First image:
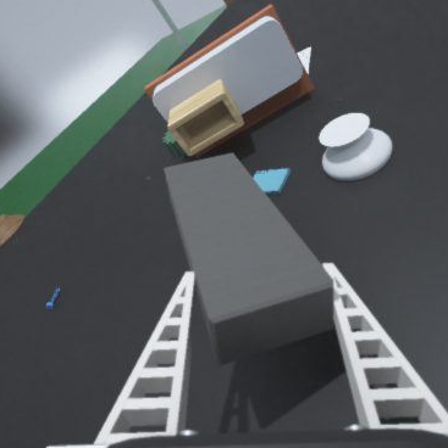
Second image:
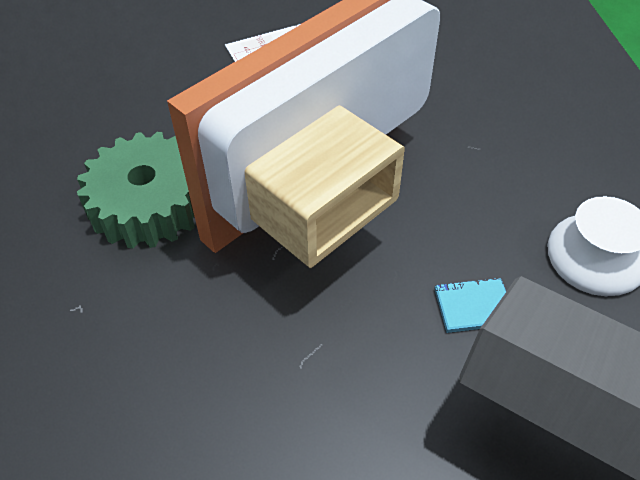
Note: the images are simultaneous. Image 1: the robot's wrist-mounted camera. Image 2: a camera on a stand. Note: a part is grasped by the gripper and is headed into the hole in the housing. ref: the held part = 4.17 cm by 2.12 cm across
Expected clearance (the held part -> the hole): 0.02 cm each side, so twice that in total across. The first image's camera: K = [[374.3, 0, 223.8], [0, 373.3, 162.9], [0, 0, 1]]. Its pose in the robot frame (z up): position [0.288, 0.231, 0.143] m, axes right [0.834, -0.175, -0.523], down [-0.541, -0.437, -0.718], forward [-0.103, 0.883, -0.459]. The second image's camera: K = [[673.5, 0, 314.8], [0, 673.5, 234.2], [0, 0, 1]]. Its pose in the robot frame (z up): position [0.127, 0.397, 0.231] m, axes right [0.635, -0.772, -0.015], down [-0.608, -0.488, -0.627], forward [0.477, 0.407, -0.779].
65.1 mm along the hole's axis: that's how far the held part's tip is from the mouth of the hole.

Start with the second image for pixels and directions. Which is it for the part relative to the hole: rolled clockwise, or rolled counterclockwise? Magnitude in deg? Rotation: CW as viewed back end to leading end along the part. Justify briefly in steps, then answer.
Across its leading end, its midline runs from (478, 347) to (499, 301)
Matched to the hole, that would run from (483, 339) to (494, 309)
So it's rolled about 26° clockwise
Answer: Clockwise, 26°
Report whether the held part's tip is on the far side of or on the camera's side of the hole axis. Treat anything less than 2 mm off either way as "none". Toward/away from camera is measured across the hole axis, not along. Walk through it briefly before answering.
The second image: leading end at (488, 324), hole at (356, 207)
The first image: leading end at (201, 175), hole at (205, 125)
Let g be the gap along the axis, d the offset away from the second image's camera, and s the offset downward in the second image
s ≈ 5.3 mm
In the second image it looks 57.1 mm out along the axis: 0.9 g + 0.44 d - 0.01 s = 57.1
In the first image it looks -5.6 mm across the axis (right is positive): 0.87 d - 0.49 s = -5.6
Solving: g = 65.2 mm, d = -3.5 mm
Answer: Camera's side
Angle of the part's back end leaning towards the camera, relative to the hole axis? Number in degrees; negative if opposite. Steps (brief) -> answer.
If it were straight, the part would be seen about 79° from end-on
It's seen about 85° from end-on
Its back end leans 85 - 79 = 6° away from the camera, so its leading end points towards the camera
Answer: -6
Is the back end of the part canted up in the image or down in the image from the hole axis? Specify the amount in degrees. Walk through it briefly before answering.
Leading end at (488, 324)
30 mm back along its center line: (578, 370)
If it were straight, that would be at (569, 385)
The difference has a component of 17.6 px up in the image
At about 3.27 px/mm, that's 17.6 / 3.27 = 5.4 mm
Its back end leans asin(5.4 / 30) = 10° that way, so its leading end points down in the image
Answer: Up, 10°
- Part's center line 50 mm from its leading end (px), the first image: (222, 217)
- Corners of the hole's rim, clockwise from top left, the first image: (174, 129), (222, 99), (237, 122), (190, 150)
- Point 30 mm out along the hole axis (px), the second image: (418, 252)
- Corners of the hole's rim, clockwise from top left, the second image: (316, 219), (396, 158), (392, 197), (316, 256)
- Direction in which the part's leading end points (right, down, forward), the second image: [-0.83, -0.42, 0.36]
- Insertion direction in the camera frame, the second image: [-0.70, -0.55, 0.46]
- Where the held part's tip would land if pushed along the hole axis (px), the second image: (344, 216)
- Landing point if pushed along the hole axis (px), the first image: (198, 130)
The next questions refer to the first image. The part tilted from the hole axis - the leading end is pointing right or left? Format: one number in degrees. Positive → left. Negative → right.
+11
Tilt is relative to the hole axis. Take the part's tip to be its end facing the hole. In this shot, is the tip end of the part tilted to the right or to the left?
It's tilted to the left.
